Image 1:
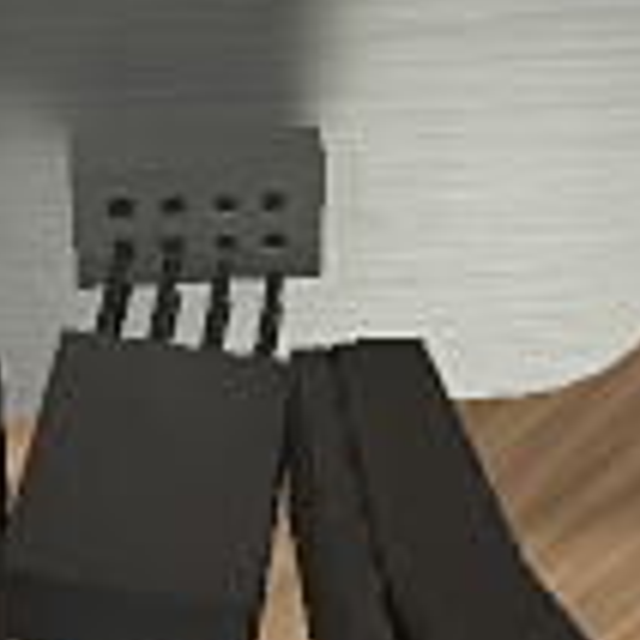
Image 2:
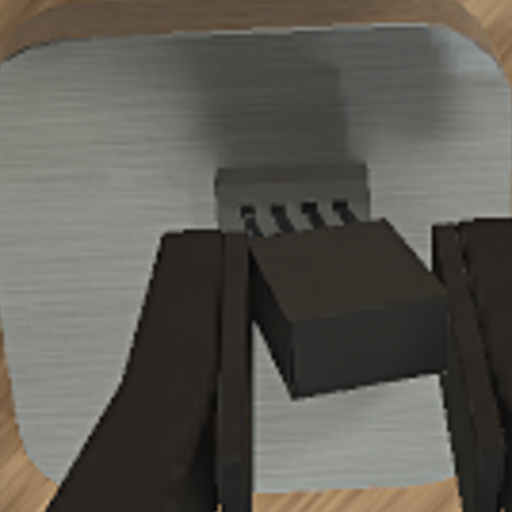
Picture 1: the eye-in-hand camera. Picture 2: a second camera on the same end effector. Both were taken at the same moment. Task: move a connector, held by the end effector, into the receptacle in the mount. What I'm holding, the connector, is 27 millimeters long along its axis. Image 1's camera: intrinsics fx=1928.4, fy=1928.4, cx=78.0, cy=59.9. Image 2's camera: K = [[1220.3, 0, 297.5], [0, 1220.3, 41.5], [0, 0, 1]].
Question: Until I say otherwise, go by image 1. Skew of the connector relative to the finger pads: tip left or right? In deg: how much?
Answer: 14° right

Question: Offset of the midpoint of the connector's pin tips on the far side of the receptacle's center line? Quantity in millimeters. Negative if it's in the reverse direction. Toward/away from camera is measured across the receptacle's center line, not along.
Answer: 1.4

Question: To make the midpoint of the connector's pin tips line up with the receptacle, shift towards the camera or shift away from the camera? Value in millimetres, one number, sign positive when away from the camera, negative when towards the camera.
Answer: -1.4

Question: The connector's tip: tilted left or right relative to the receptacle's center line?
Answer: right

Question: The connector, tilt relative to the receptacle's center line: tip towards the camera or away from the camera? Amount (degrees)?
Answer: 6° towards
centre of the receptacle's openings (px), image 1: (198, 226)
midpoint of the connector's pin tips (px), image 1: (198, 282)
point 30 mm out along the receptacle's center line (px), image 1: (240, 564)
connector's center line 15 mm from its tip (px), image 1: (160, 459)
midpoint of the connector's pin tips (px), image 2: (296, 230)
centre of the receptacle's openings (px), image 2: (293, 223)
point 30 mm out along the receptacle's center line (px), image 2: (299, 393)
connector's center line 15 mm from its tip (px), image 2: (334, 289)
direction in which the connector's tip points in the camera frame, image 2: [-0.25, -0.24, 0.94]
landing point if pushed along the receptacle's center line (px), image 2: (296, 211)
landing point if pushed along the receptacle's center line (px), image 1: (194, 243)
